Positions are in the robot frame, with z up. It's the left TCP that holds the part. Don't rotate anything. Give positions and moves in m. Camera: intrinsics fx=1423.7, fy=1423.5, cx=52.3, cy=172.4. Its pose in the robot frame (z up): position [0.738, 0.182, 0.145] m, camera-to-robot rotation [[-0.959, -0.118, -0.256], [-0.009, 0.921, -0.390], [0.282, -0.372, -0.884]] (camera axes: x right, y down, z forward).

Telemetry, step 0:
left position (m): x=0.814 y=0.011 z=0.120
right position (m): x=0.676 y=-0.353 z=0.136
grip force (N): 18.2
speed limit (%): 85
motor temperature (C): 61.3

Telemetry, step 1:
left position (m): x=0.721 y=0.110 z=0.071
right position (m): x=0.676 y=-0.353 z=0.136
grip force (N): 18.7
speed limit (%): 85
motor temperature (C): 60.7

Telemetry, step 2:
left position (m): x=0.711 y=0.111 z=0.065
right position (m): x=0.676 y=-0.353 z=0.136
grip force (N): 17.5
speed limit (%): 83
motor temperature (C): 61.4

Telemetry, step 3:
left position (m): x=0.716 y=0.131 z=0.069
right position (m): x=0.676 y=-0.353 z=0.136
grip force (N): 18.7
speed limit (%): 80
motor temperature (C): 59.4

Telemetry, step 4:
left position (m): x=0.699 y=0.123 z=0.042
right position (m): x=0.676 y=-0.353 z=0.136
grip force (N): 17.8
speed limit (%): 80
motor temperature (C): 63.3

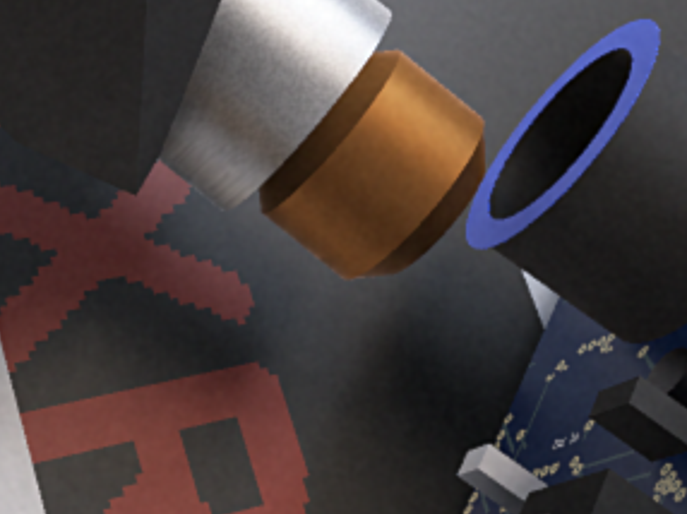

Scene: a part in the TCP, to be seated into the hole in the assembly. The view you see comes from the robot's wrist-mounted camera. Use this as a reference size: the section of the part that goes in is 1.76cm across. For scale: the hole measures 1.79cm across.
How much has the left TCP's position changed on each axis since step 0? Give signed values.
x=-0.115 y=0.112 z=-0.078
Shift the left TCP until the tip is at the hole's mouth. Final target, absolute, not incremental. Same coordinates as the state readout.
x=0.689 y=0.116 z=0.046
